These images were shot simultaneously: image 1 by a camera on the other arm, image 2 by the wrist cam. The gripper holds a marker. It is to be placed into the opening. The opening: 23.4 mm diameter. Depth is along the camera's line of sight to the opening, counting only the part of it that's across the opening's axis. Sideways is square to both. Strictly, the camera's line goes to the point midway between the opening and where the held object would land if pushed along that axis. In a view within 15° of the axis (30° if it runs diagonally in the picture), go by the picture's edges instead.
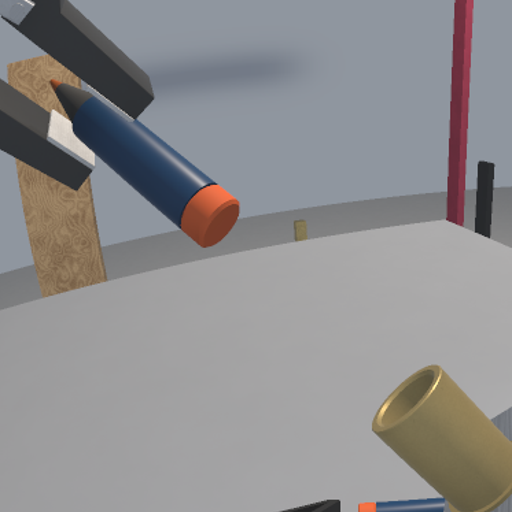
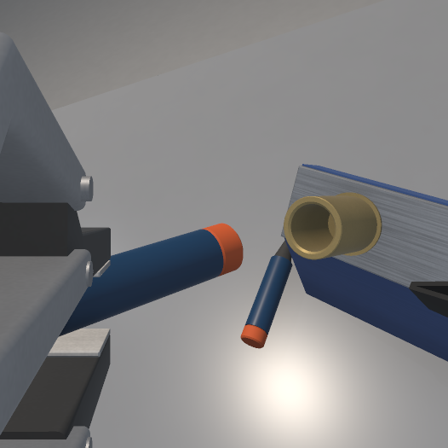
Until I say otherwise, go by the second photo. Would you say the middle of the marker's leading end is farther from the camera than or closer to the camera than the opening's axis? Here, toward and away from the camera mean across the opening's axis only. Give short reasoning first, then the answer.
The second photo: leading end at (228, 246), opening at (311, 227)
The first photo: leading end at (221, 225), opening at (405, 397)
Let g be the gap along the axis, d the offset away from the second photo's camera, and s the offset downward in the second photo
s ≈ 3.6 mm
In the second photo it looks 28.6 mm out along the axis: 0.47 g + 0.88 d - 0.01 s = 28.6
In the first photo it looks 72.6 mm out along the axis: 0.95 g + 0.3 d + 0.03 s = 72.6
Solving: g = 79.4 mm, d = -9.9 mm
Final answer: closer
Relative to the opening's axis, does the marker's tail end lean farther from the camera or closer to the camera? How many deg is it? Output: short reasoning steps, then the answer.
If it were straight, the marker would be seen about 38° from end-on
It's seen about 53° from end-on
Its tail end leans 53 - 38 = 15° farther from the camera, so its leading end points closer to the camera
Final answer: farther, 15 degrees
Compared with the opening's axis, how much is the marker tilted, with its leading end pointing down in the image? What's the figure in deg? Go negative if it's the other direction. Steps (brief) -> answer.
Leading end at (228, 246)
50 mm back along its center line: (100, 289)
If it were straight, that would be at (117, 260)
The difference has a component of 28.3 px down in the image
At about 3.56 px/mm, that's 28.3 / 3.56 = 7.9 mm
Its tail end leans asin(7.9 / 50) = 9° that way, so its leading end points up in the image
Final answer: -9
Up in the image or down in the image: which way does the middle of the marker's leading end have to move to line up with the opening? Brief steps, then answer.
Leading end at (228, 246), opening at (311, 227)
Gap along the axis ≈ 79.3 mm
Pushed straight in, it lands at (330, 233)
Its miss has a component of 7.6 px down in the image
Scale that way ≈ 2.1 px/mm
Offset = 7.6 / 2.1 = 3.6 mm
Final answer: up
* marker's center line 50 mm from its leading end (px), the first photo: (120, 140)
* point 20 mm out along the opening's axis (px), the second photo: (289, 230)
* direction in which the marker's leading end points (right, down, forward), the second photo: [0.81, -0.19, 0.55]
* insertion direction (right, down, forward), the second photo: [0.69, 0.01, 0.73]
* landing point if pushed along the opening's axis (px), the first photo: (401, 414)
